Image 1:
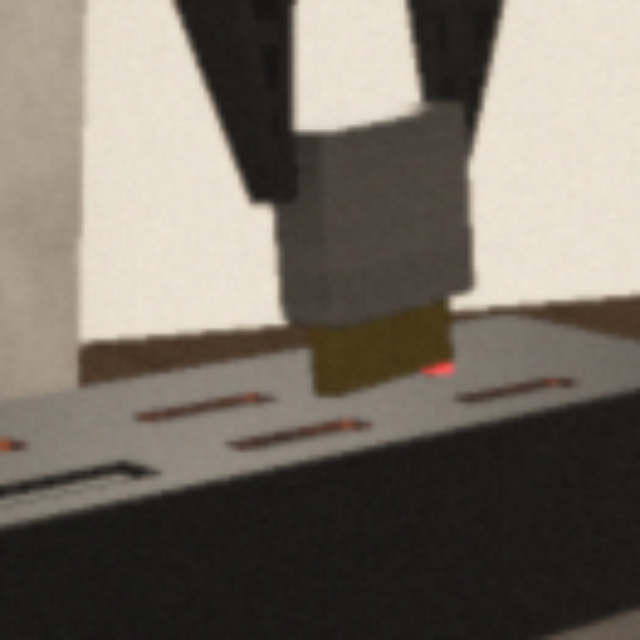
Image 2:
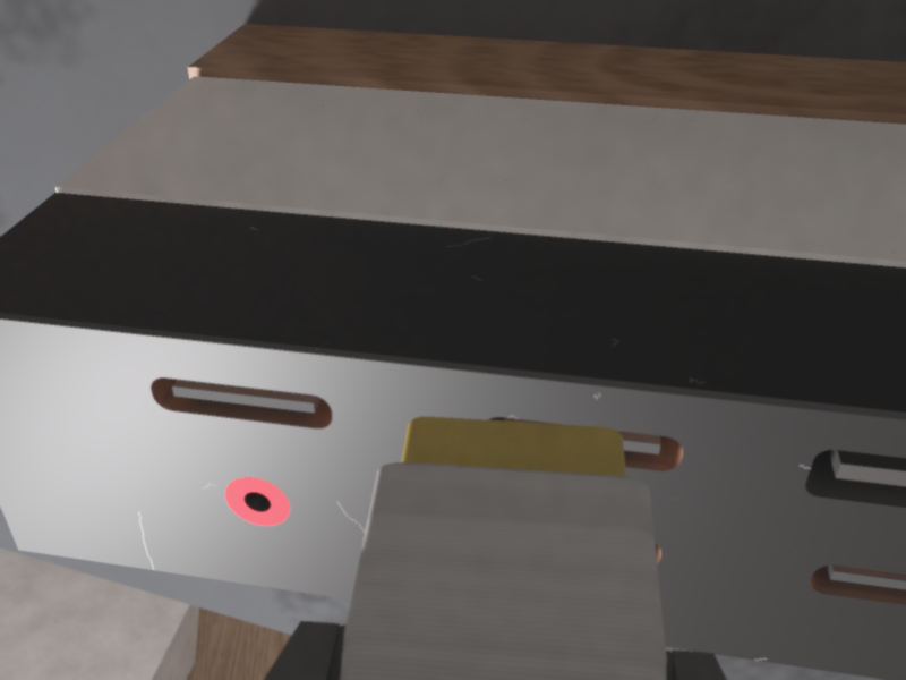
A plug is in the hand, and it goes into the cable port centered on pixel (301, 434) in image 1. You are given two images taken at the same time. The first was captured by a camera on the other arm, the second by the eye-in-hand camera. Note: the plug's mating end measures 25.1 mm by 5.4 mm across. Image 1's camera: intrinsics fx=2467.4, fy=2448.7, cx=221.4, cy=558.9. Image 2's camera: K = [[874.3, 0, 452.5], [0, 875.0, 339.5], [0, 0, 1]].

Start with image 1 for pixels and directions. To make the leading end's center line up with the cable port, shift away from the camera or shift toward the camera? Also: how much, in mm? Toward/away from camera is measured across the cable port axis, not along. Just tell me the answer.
Toward, 0.9 mm
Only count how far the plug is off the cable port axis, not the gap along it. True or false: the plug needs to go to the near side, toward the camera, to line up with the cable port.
True
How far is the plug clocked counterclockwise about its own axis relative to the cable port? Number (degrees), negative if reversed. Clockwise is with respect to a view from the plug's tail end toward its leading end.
0.2
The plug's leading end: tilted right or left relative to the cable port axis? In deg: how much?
Right, 7.0°
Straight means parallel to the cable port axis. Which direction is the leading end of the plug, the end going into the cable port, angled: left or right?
right
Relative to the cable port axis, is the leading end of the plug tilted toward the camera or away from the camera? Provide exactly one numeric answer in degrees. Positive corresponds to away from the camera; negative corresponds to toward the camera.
-0.1
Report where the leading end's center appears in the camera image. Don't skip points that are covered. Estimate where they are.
(384, 377)
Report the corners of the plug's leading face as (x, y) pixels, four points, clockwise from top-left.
(306, 395), (431, 357), (460, 360), (335, 399)
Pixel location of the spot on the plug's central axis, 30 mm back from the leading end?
(370, 154)
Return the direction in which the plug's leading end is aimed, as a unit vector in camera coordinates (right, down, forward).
[0.08, 0.96, 0.28]
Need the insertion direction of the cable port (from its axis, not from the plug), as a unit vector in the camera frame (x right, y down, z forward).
[-0.04, 0.96, 0.29]
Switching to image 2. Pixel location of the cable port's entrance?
(580, 444)
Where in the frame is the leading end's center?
(514, 436)
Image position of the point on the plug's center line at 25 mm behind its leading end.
(504, 627)
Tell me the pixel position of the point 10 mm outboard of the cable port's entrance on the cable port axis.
(575, 500)
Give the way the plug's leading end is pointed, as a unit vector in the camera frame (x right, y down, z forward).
[0.09, -0.65, 0.76]
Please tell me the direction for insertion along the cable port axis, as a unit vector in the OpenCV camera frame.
[0.17, -0.57, 0.80]
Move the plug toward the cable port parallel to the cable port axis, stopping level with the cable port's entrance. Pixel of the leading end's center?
(521, 392)
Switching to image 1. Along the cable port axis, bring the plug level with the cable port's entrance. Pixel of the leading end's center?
(381, 437)
